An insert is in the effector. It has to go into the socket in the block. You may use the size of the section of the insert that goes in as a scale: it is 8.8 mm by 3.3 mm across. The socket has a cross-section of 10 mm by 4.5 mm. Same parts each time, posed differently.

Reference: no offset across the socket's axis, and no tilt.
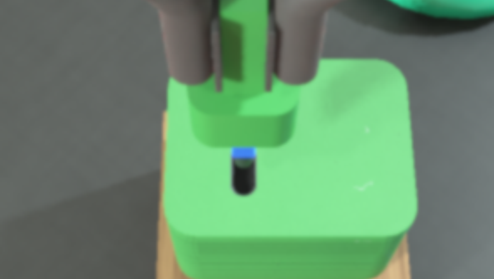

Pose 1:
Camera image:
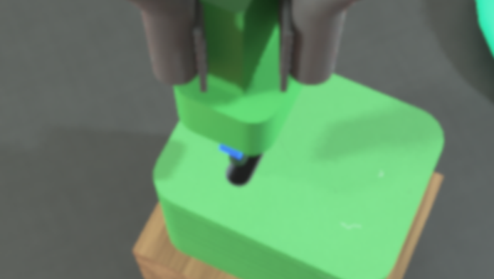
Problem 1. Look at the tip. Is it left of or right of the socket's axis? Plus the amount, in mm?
left, 0.2 mm

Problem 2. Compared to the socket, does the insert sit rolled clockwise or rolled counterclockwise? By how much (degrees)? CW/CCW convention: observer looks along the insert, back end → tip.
0 degrees

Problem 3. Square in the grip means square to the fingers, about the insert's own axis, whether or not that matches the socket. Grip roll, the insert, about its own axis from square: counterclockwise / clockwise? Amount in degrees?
clockwise, 25 degrees

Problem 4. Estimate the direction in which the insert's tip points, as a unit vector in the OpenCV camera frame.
[0.00, 0.39, 0.92]

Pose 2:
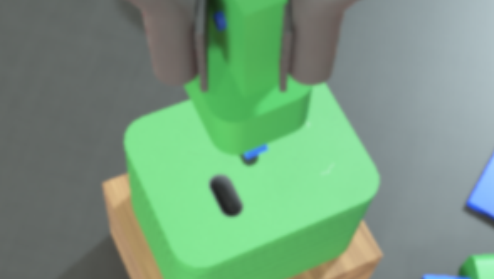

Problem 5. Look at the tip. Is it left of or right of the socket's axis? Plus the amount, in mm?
right, 2.1 mm

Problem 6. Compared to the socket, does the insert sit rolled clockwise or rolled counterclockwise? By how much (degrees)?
0 degrees

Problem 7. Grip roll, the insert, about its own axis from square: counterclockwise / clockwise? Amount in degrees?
counterclockwise, 25 degrees

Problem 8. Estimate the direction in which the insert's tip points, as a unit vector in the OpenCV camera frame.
[0.00, 0.39, 0.92]
